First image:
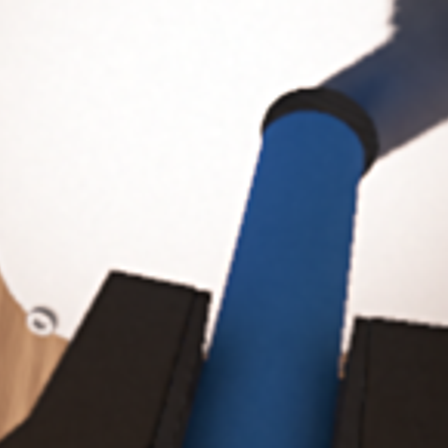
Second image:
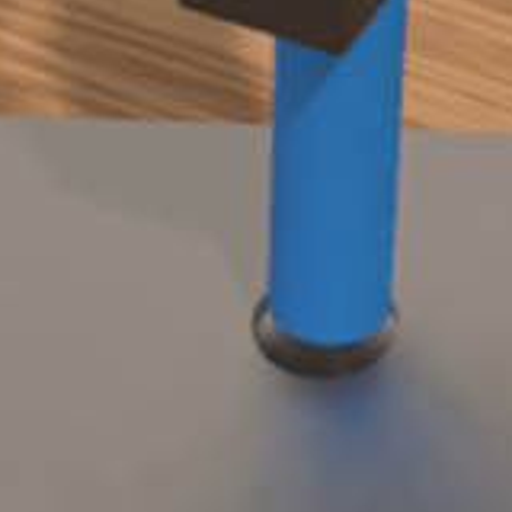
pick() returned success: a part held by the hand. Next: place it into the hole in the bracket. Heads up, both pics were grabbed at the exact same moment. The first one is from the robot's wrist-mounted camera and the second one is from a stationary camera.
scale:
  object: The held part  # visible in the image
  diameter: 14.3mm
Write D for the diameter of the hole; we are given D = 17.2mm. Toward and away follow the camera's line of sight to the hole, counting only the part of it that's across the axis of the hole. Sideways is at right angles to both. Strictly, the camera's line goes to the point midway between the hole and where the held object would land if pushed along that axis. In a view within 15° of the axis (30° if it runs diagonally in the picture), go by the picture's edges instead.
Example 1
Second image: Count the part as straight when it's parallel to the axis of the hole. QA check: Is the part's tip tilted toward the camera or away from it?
The tip is tilted 9° toward the camera.
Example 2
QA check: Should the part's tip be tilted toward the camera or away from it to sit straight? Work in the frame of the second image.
The tip should be tilted 9° away from the camera.
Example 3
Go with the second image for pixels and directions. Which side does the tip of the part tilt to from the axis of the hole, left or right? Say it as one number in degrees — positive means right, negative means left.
-6
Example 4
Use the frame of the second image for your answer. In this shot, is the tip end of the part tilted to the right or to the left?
It's tilted to the left.
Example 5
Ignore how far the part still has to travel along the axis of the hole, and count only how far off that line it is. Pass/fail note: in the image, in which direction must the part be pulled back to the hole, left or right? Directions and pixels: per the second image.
Left
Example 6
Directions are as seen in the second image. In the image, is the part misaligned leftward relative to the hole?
No
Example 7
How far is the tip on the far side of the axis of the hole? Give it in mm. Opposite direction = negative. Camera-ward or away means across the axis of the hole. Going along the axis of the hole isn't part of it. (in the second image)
0
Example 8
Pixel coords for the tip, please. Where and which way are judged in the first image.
(310, 156)
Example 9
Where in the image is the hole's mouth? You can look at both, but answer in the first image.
(318, 139)
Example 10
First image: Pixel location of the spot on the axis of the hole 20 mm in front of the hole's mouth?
(277, 207)
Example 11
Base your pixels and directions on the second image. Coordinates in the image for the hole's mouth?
(324, 322)
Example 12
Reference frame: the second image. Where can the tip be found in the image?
(328, 303)
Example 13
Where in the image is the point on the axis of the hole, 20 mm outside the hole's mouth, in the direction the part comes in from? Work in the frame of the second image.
(314, 205)
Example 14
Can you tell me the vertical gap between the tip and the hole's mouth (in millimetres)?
4
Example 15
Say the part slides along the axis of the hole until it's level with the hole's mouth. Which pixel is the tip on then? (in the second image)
(330, 324)
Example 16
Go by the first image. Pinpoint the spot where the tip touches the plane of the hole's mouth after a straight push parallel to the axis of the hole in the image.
(317, 144)
